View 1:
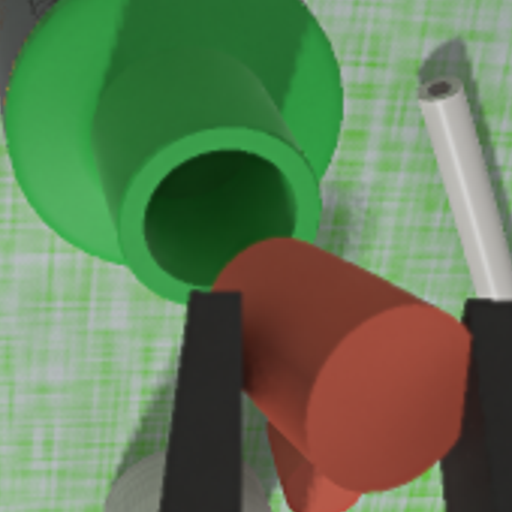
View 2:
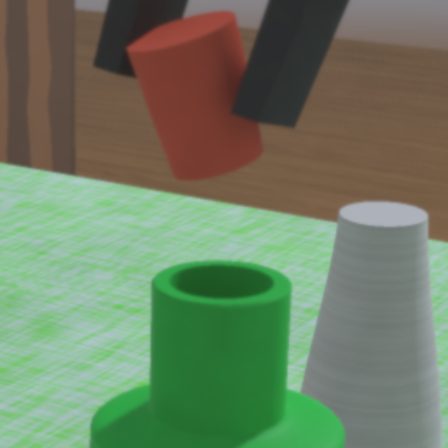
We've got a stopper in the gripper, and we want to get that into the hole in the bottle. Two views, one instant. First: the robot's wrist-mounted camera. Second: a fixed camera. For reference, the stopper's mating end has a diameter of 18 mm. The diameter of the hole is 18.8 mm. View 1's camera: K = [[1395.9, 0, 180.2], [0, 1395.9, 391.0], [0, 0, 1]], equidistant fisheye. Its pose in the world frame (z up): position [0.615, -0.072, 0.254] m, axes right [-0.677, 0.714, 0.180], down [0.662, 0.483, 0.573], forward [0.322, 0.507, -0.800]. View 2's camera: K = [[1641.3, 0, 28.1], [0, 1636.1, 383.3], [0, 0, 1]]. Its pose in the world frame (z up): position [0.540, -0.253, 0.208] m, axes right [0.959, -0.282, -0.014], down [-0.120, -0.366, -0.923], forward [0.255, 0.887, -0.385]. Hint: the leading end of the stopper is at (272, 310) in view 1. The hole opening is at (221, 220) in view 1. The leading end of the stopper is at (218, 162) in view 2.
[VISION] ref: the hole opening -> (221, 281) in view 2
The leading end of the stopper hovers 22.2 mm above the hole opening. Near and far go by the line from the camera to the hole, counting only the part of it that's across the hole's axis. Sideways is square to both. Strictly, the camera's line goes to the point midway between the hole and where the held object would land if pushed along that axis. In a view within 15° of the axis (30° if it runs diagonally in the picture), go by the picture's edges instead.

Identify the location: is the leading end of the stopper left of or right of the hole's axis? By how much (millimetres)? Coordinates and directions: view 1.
right, 1.2 mm
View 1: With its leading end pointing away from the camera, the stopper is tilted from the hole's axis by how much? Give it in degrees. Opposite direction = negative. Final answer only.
+3
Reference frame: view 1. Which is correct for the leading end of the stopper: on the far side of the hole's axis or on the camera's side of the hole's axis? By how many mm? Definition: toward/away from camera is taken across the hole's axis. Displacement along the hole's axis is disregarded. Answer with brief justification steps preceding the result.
View 1: leading end at (272, 310), hole at (221, 220)
View 2: leading end at (218, 162), hole at (221, 281)
Let g be the gap along the axis, d the offset away from view 1's camera, and s the offset to the right in view 1
s ≈ 1.2 mm
In view 1 it looks 10.9 mm out along the axis: 0.51 g + 0.86 d - 0.01 s = 10.9
In view 2 it looks 20.8 mm out along the axis: 0.95 g + 0.33 d + 0.01 s = 20.8
Solving: g = 22.0 mm, d = -0.4 mm
So: camera's side, 0.4 mm
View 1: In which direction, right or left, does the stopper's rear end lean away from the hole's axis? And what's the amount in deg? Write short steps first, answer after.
Leading end at (272, 310)
20 mm back along its center line: (373, 384)
If it were straight, that would be at (322, 421)
The difference has a component of 61.5 px right
At about 10.57 px/mm, that's 61.5 / 10.57 = 5.8 mm
Its rear end leans asin(5.8 / 20) = 17° that way, so its leading end points left
So: right, 17°
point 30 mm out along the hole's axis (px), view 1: (281, 359)
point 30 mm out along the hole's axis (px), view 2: (226, 117)
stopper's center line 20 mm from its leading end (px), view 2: (187, 53)
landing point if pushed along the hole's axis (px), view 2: (214, 282)
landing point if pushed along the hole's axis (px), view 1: (229, 212)
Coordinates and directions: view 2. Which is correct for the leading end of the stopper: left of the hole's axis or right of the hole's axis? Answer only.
left
